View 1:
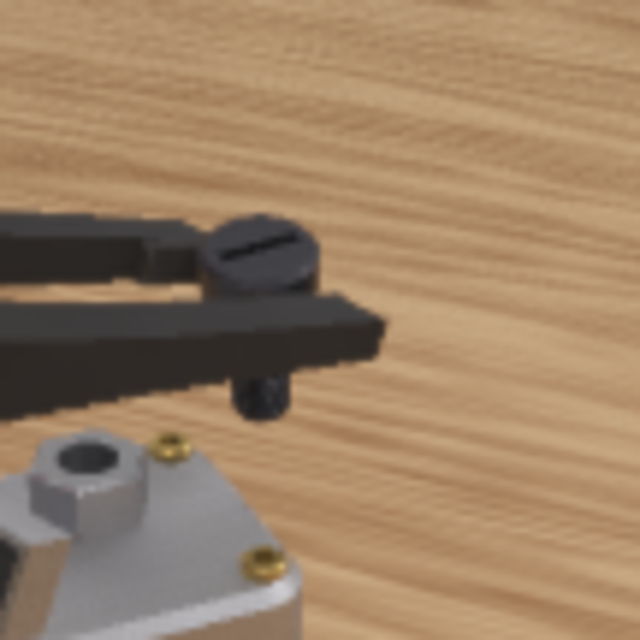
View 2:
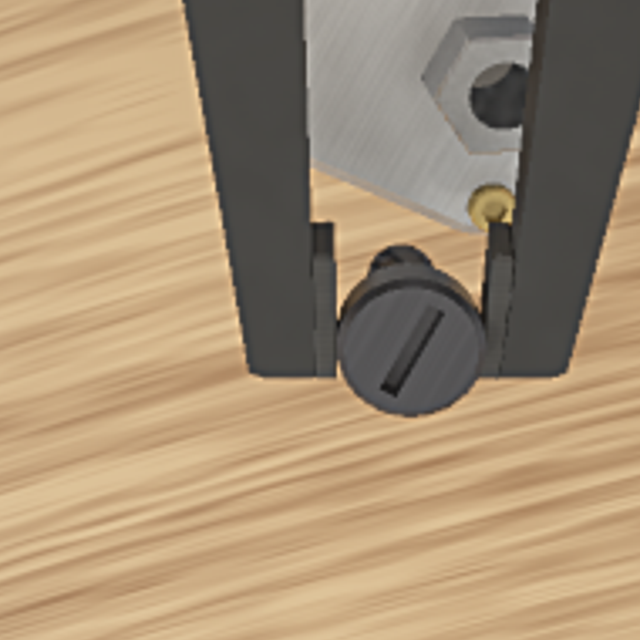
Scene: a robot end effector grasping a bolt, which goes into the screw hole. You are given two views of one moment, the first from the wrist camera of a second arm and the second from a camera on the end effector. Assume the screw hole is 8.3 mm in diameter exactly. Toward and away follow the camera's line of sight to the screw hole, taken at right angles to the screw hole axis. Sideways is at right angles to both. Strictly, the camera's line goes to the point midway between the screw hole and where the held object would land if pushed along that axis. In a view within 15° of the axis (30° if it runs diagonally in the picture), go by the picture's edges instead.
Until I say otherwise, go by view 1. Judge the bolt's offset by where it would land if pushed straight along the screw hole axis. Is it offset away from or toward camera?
Away
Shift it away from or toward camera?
Toward
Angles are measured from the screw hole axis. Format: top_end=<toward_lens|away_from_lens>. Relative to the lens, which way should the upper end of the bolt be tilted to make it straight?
top_end=away_from_lens
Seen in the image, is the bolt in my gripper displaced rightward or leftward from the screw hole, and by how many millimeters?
Rightward, 22.8 mm
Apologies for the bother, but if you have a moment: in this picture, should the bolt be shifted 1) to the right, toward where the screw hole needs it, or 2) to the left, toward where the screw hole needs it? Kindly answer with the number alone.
2
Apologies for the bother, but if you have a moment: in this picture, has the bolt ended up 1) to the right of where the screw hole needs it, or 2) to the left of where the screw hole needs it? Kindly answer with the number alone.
1
